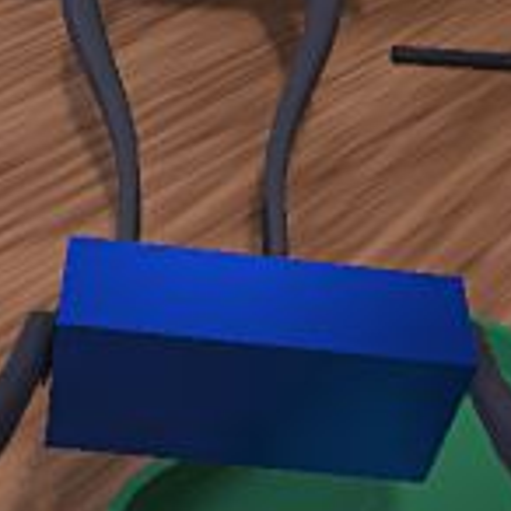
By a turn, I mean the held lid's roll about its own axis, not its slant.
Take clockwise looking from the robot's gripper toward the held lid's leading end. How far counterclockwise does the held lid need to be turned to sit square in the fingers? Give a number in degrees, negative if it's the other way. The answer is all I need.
9

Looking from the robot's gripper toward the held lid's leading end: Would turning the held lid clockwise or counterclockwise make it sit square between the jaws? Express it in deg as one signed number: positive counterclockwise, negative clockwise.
9
